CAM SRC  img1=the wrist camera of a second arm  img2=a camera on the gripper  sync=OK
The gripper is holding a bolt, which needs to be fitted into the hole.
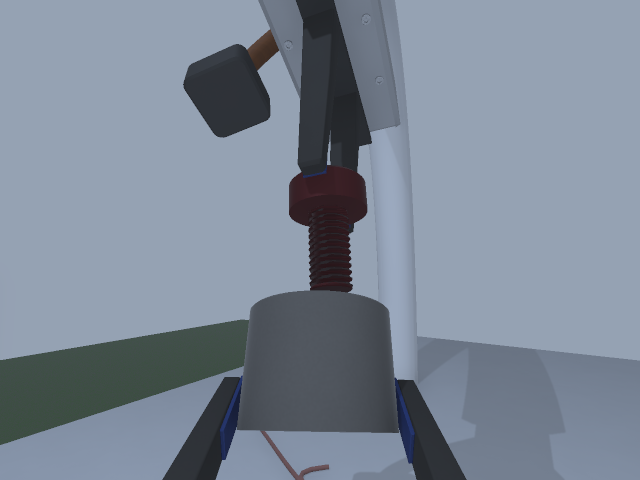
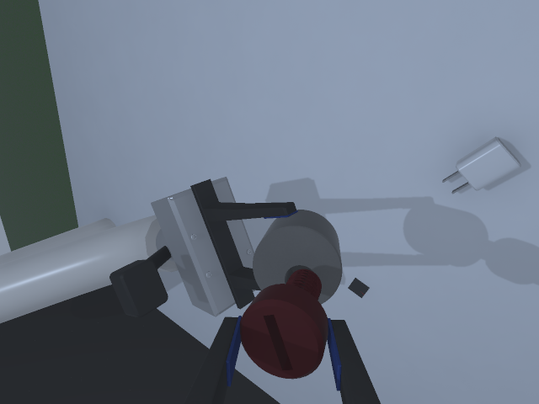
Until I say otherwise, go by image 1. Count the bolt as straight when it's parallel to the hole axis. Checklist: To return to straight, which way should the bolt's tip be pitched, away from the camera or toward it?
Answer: The tip should be pitched 8° toward the camera.
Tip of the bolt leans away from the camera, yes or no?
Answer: Yes
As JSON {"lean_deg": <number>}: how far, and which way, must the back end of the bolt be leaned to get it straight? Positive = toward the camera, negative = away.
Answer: {"lean_deg": -8}
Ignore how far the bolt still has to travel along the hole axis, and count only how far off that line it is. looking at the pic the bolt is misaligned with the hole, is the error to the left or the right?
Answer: to the left
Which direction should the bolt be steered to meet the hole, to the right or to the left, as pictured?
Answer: It should be steered to the right.
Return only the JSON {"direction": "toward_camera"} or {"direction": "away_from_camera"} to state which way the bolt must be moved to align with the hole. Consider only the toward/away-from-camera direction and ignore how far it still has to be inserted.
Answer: {"direction": "toward_camera"}
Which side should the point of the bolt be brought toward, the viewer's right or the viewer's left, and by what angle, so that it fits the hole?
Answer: The viewer's left, 2°
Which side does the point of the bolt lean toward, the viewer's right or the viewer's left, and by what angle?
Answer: The viewer's right, 2°
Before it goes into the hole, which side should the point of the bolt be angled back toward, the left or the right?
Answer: It should be angled back toward the left.
